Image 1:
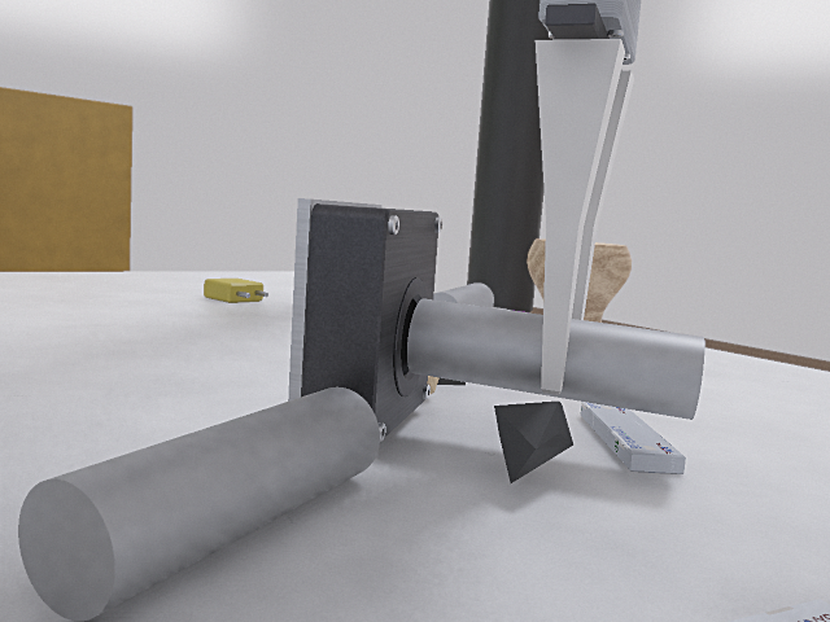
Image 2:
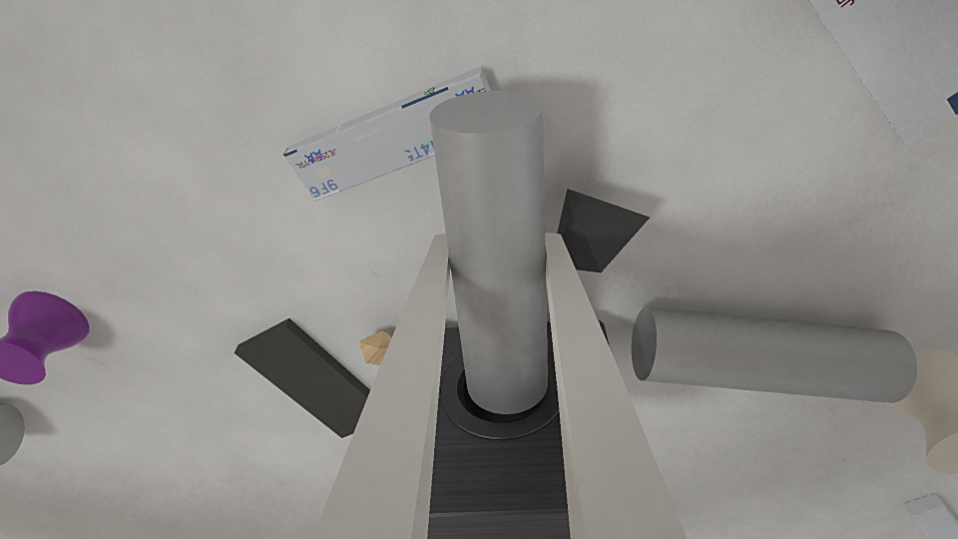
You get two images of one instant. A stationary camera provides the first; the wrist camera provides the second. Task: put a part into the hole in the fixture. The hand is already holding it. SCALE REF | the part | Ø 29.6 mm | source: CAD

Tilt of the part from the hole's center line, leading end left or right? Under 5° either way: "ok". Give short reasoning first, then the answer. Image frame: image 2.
Leading end at x=507, y=382
50 mm back along its center line: x=498, y=272
If it were straight, that would be at x=495, y=276
The difference has a component of 3.8 px right
At about 3.18 px/mm, that's 3.8 / 3.18 = 1.2 mm
Its back end leans asin(1.2 / 50) = 1° that way, so its leading end points left
Answer: ok

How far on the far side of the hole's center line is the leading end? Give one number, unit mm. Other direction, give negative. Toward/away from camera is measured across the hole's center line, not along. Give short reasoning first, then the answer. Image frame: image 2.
Image 2: leading end at x=507, y=382, hole at x=503, y=384
Image 1: leading end at x=418, y=335, hole at x=413, y=337
Let g be the gap along the axis, d the offset away from image 2's camera, and s the offset to the right in image 2
s ≈ 1.7 mm
In image 2 it looks 0.7 mm out along the axis: 0.65 g + 0.76 d = 0.7
In image 1 it looks 1.9 mm out along the axis: 0.97 g + 0.06 d - 0.24 s = 1.9
Solving: g = 2.5 mm, d = -1.2 mm
Answer: -1.2

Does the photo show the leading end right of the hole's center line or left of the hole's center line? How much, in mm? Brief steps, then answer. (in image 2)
Leading end at x=507, y=382, hole at x=503, y=384
Gap along the axis ≈ 2.5 mm
Pushed straight in, it lands at x=507, y=386
Its miss has a component of 4.6 px right
Scale that way ≈ 2.7 px/mm
Offset = 4.6 / 2.7 = 1.7 mm
Answer: 1.7 mm right

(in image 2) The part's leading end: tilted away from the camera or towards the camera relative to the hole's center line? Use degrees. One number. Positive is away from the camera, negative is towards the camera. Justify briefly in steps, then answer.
Leading end at x=507, y=382
50 mm back along its center line: x=498, y=272
If it were straight, that would be at x=495, y=276
The difference has a component of 3.0 px away from the camera
At about 1.98 px/mm, that's 3.0 / 1.98 = 1.5 mm
Its back end leans asin(1.5 / 50) = 2° that way, so its leading end points towards the camera
Answer: -2
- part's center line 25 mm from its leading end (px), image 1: x=481, y=345
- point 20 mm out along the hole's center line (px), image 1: x=463, y=343
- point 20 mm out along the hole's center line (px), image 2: x=498, y=346
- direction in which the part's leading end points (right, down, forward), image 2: [0.08, 0.81, 0.59]
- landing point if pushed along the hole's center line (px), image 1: x=412, y=335
